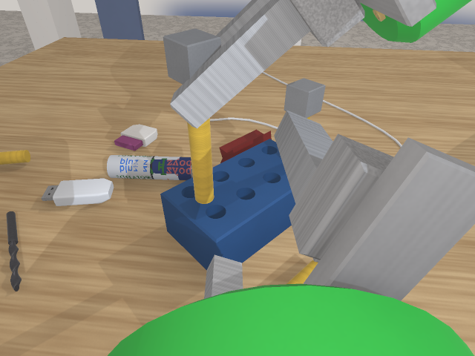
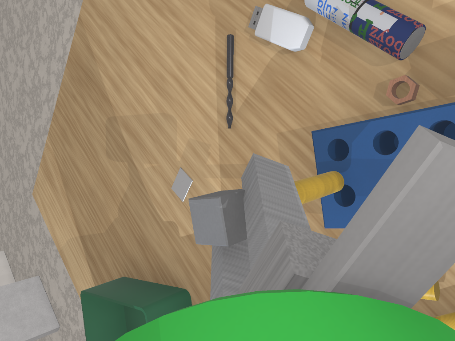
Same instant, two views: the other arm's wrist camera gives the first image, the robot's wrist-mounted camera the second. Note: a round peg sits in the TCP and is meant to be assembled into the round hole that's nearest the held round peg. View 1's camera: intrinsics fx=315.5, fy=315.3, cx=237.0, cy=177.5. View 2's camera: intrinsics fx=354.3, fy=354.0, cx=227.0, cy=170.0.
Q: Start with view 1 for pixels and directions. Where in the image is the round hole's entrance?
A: (215, 211)
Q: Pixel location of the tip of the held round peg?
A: (204, 197)
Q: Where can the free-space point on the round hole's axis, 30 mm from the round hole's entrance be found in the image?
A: (213, 167)
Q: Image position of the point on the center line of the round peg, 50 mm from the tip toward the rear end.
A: (198, 117)
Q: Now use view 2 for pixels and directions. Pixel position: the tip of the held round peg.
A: (334, 181)
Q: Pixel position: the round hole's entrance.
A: (344, 195)
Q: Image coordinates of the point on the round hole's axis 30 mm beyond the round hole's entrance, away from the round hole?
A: (314, 204)
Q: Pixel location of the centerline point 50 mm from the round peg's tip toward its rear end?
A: (272, 201)
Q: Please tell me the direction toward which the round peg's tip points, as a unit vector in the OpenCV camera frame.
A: [0.70, -0.13, 0.71]
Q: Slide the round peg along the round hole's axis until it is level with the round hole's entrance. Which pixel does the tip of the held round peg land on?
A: (339, 180)
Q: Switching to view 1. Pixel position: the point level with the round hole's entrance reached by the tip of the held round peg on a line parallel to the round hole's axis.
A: (205, 205)
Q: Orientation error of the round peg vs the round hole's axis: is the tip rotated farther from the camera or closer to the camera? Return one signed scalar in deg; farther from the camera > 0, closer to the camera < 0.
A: 3
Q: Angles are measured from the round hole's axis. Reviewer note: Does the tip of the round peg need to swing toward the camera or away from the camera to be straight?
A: The tip needs to swing 3° toward the camera.
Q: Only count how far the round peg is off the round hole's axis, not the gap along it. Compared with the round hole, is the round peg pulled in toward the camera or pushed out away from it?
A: Pushed out
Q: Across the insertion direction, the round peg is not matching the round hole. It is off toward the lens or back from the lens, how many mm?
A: Back from the lens, 6 mm.
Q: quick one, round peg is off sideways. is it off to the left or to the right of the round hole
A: to the left
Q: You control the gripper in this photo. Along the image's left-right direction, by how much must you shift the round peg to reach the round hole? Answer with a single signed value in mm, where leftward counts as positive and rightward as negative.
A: -6 mm
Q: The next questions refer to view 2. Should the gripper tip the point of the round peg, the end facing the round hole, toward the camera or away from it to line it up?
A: Away from it
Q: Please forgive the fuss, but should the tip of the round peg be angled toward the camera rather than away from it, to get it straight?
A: No
